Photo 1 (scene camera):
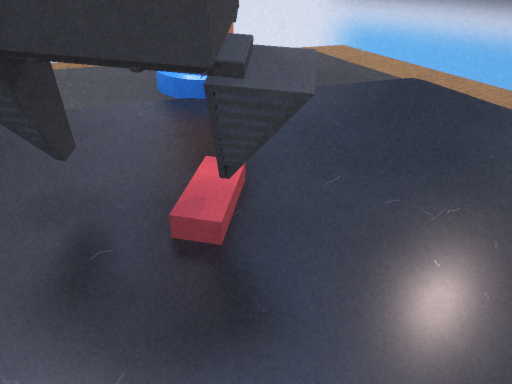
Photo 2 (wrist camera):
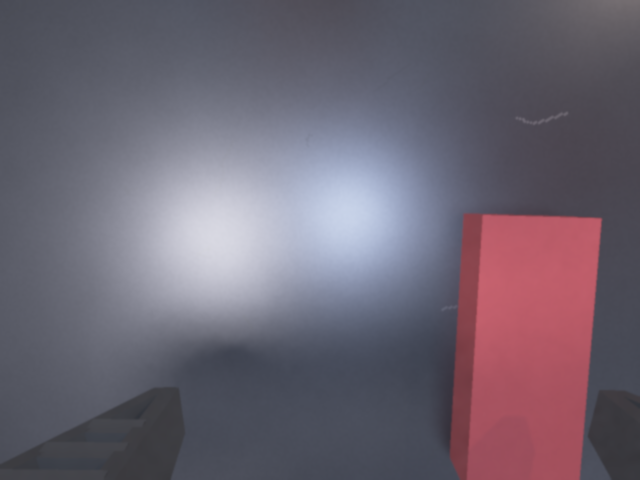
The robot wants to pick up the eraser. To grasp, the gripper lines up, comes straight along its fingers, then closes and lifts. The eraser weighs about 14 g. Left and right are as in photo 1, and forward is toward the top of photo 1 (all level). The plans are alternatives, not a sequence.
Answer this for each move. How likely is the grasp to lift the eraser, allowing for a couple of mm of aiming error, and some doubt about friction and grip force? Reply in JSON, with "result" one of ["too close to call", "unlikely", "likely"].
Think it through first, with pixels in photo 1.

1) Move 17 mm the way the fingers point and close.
Open fingertips: (82, 178) and (223, 194)
Their height above the table: 8 mm
Way in: a finger hits the eraser at (226, 194).
Answer: {"result": "unlikely"}

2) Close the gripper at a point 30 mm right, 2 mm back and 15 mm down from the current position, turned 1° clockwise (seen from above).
Open fingertips: (136, 184) and (283, 202)
Their height above the table: 10 mm
Way in: clear.
The fingers overlap it by 4 mm from their tips.
Width at the pads: 23 mm
Once gripped, the pads press on it head-on.
Weight: about 14 g
Center of mass: (212, 194)
The pads can hold that.
Answer: {"result": "likely"}

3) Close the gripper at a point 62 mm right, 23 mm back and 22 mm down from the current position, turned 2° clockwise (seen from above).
Open fingertips: (193, 222) and (353, 244)
Their height above the table: 3 mm
Way in: a finger hits the eraser at (181, 214).
Answer: {"result": "unlikely"}

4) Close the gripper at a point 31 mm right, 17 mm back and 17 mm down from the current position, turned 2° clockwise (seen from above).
Open fingertips: (130, 203) and (286, 224)
Their height above the table: 8 mm
Way in: clear.
The fingers overlap it by 7 mm from their tips.
Width at the pads: 23 mm
Once gripped, the pads press on it head-on.
Weight: about 14 g
Center of mass: (212, 194)
The pads can hold that.
Answer: {"result": "likely"}

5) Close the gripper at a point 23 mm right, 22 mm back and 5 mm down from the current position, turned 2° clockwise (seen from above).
Open fingertips: (104, 186) and (270, 208)
Their height above the table: 20 mm
Way in: clear.
Between the pads: nothing. They close 6 mm short of it.
Answer: {"result": "unlikely"}

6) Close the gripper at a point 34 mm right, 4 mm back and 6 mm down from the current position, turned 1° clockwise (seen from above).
Open fingertips: (141, 170) and (293, 188)
Their height above the table: 19 mm
Way in: clear.
Between the pads: nothing. They close 5 mm short of it.
Answer: {"result": "unlikely"}
